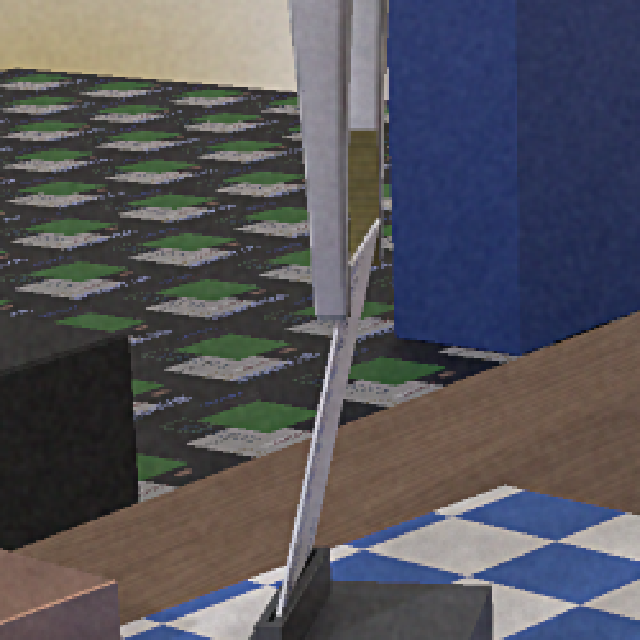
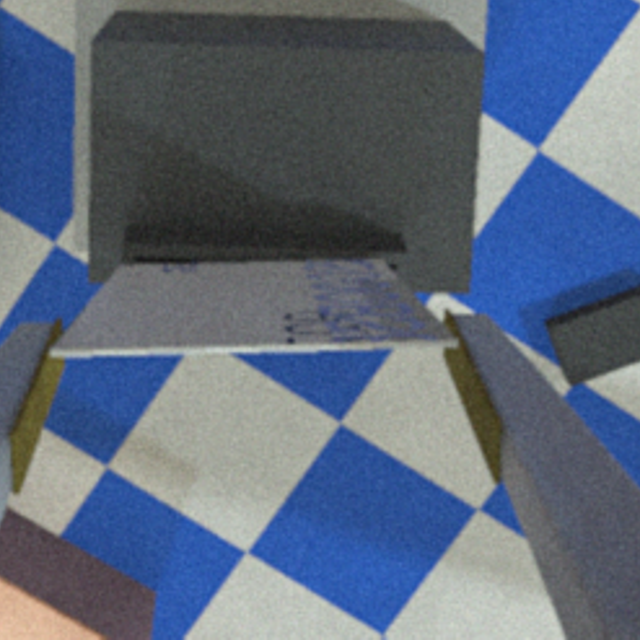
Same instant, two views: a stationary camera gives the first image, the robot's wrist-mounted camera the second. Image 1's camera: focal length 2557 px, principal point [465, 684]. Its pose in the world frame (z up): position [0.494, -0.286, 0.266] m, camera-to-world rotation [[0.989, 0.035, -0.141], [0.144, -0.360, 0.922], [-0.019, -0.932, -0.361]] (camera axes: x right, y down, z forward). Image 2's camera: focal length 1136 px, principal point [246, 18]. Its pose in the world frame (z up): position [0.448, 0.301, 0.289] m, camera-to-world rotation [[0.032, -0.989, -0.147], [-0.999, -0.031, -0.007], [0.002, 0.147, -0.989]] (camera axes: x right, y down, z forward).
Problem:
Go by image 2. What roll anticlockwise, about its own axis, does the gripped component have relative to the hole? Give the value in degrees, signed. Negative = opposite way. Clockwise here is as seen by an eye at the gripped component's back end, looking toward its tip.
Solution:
3
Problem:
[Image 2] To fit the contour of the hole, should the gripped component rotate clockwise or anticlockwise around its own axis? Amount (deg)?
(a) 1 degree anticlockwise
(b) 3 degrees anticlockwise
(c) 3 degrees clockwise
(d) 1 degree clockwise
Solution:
c
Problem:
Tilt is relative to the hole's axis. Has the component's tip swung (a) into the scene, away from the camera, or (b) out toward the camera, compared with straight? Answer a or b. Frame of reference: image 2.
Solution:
a
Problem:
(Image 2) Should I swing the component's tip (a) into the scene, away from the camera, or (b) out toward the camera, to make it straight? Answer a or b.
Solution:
b
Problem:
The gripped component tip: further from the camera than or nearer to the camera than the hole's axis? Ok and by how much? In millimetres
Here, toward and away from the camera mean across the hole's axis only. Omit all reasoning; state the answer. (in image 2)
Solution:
0.1 mm nearer
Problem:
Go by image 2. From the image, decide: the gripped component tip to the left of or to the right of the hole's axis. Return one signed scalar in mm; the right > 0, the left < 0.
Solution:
-2.9
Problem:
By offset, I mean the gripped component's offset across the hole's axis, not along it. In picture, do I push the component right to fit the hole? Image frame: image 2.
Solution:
Yes
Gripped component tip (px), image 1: [295, 579]
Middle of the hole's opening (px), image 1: [293, 584]
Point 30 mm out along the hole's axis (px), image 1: [288, 466]
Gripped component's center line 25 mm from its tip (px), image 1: [315, 484]
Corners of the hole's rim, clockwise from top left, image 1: [312, 550], [317, 550], [273, 620], [267, 620]
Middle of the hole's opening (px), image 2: [264, 263]
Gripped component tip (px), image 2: [250, 264]
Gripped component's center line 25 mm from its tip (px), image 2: [251, 281]
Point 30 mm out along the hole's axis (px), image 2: [268, 323]
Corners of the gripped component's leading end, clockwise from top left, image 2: [127, 264], [374, 259], [374, 263], [127, 269]
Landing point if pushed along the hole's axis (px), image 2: [250, 263]
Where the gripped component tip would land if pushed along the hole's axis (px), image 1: [295, 580]
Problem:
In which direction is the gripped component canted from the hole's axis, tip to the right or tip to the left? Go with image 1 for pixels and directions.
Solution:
Left
